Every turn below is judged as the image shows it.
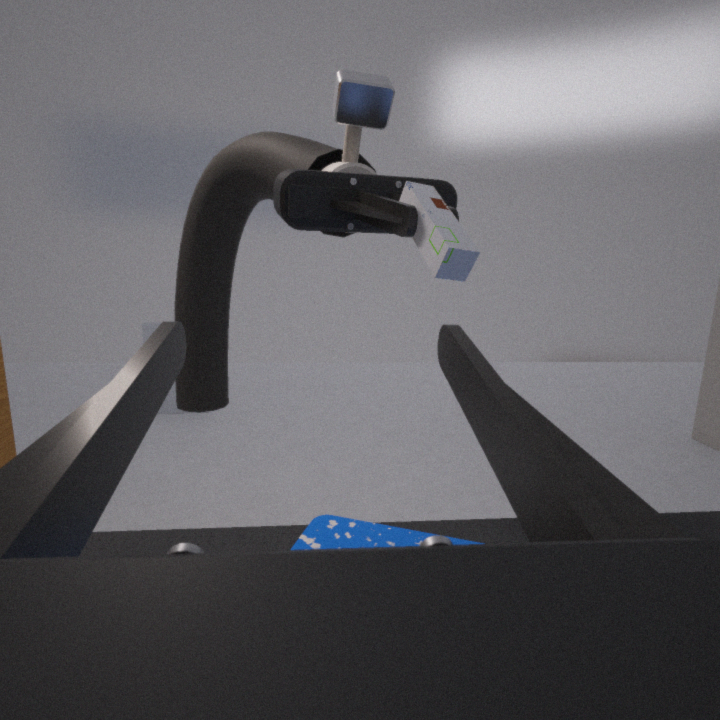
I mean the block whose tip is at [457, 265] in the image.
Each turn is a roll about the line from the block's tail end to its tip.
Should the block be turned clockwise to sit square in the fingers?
No
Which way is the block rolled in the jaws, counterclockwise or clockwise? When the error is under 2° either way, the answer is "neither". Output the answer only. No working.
Clockwise
